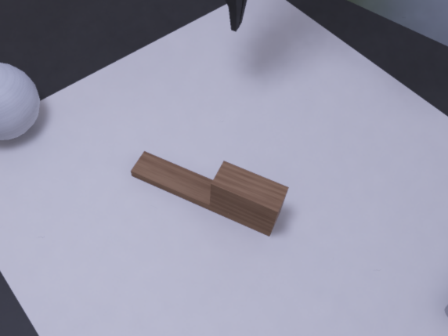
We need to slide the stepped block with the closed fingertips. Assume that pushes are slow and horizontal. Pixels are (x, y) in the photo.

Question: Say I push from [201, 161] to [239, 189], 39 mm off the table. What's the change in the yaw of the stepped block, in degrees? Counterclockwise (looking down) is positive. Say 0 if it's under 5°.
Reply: 0
